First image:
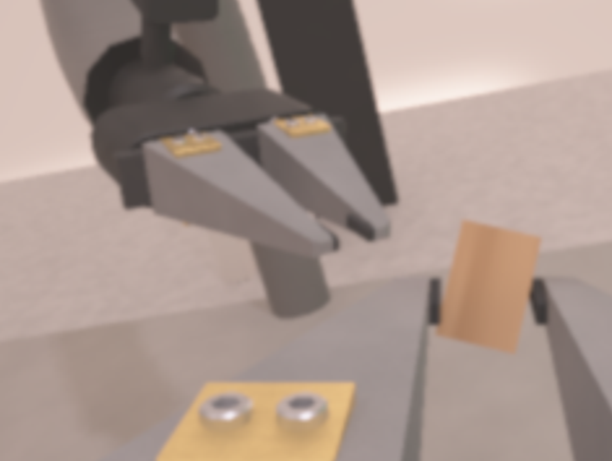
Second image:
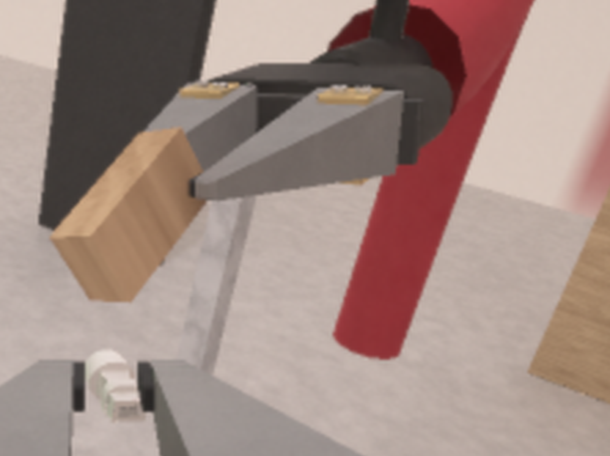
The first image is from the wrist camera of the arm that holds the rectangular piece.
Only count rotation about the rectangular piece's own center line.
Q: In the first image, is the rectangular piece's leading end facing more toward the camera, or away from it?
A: Away

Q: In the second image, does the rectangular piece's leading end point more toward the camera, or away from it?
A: Toward

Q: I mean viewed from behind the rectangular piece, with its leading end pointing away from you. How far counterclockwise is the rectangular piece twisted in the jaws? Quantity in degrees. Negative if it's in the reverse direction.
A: -13

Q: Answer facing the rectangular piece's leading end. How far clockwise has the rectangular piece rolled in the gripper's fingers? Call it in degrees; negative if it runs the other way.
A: -13
